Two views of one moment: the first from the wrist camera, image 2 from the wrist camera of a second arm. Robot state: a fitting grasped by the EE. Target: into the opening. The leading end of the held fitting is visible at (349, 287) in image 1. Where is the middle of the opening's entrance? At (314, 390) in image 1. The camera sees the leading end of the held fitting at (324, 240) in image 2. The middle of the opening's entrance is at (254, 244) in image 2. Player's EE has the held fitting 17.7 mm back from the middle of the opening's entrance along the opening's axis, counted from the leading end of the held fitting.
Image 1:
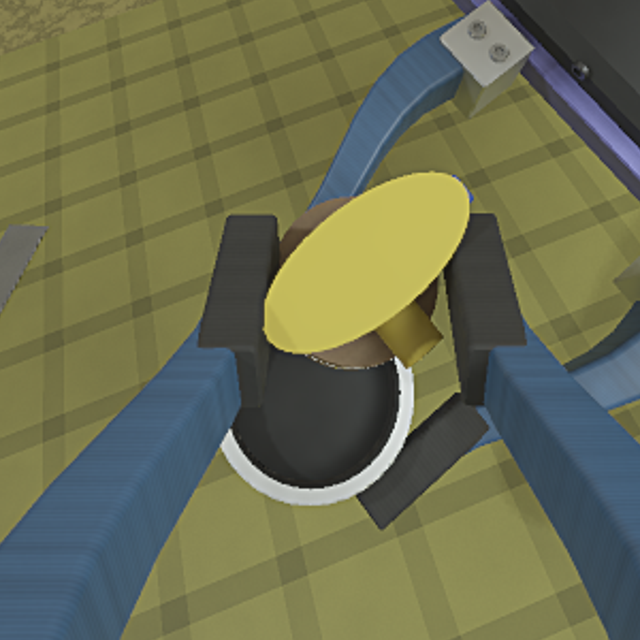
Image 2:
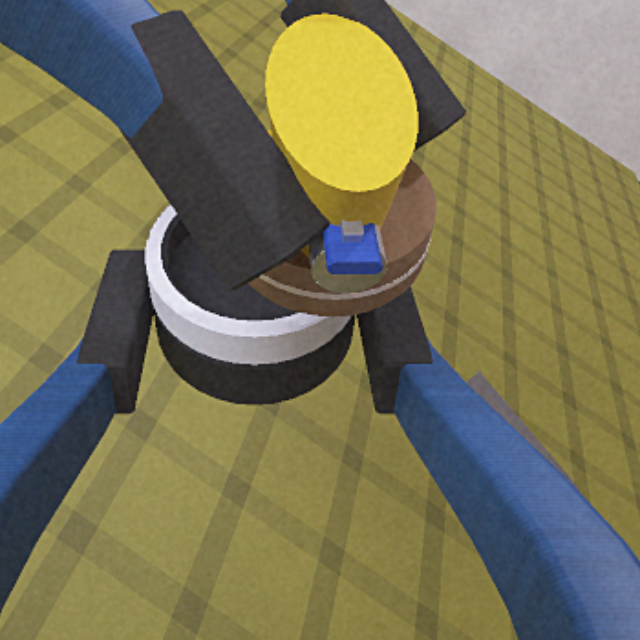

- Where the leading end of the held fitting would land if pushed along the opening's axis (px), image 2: (317, 309)
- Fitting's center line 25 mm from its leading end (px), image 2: (335, 112)
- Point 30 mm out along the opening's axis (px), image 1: (326, 383)
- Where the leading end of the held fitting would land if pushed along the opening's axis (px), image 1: (340, 300)
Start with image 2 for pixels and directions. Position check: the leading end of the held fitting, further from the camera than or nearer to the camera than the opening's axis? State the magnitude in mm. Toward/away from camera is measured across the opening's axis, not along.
Nearer, 15.4 mm
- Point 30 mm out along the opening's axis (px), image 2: (254, 120)
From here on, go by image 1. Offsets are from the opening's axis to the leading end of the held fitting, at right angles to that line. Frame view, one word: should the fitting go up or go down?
down
